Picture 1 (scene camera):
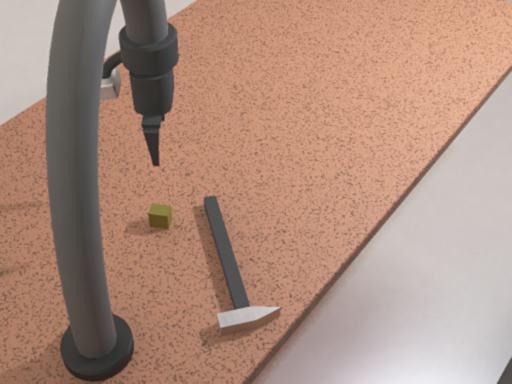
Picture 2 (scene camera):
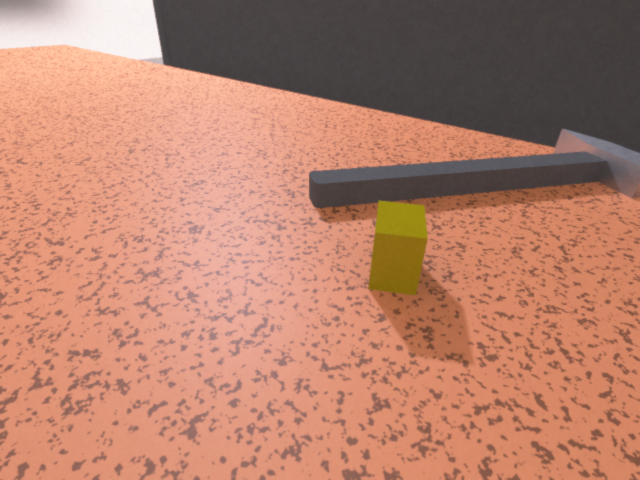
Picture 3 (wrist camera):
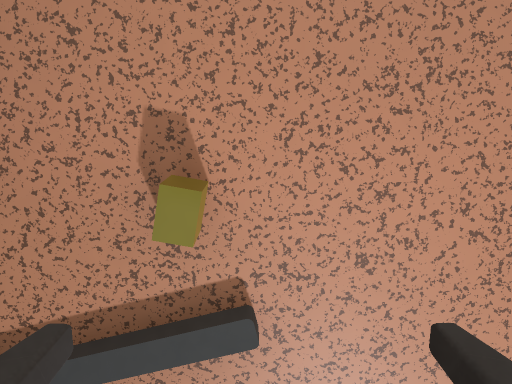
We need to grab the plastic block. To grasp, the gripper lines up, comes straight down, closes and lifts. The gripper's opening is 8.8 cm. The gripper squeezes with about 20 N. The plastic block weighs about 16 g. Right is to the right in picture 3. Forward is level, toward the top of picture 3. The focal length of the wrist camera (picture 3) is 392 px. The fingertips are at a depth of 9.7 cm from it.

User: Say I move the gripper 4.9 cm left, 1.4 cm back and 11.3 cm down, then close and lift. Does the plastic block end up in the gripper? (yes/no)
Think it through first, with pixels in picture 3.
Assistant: Open fingertips: (77, 243) and (243, 243)
Their height above the table: 1.6 cm
Way in: clear.
The fingers overlap it by 1.3 cm from their tips.
They only catch its edge, so the first finger pushes it aside.
Answer: no

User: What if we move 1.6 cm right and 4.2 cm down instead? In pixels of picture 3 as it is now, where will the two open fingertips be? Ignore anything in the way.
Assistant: (171, 270) and (422, 270)

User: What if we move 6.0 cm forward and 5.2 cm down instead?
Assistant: (123, 93) and (378, 94)
